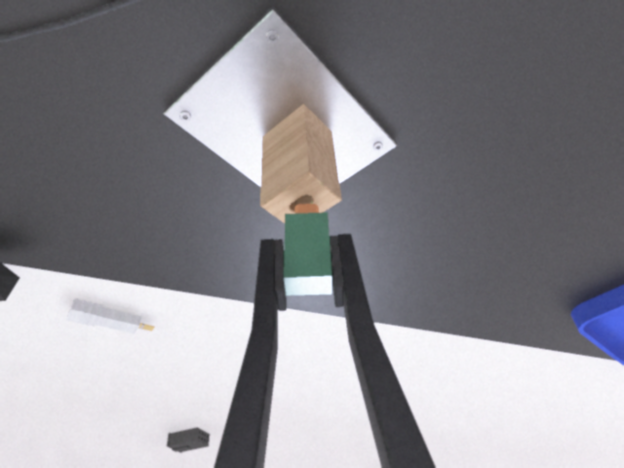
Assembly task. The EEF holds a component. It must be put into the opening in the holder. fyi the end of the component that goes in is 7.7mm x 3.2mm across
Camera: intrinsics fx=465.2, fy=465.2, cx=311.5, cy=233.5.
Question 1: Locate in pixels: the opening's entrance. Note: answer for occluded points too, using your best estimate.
(301, 203)
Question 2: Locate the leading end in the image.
(306, 207)
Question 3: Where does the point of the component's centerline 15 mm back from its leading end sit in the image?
(307, 244)
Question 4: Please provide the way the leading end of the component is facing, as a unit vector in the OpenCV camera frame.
[-0.02, -0.79, 0.61]
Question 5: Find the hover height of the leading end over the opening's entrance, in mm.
1.0
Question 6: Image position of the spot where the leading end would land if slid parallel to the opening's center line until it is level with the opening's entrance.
(306, 205)
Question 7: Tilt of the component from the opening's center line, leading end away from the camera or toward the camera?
Toward
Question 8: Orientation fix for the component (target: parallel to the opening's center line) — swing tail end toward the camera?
Yes
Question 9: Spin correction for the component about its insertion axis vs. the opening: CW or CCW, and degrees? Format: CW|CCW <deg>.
CCW 39
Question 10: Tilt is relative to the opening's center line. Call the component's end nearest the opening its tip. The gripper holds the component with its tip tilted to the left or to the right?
The tip is tilted to the right.
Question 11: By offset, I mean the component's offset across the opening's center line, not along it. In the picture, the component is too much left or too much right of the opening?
Too much right
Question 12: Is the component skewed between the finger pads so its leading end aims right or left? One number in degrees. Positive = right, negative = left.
+2
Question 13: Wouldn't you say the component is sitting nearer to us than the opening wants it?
No
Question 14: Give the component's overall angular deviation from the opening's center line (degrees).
4
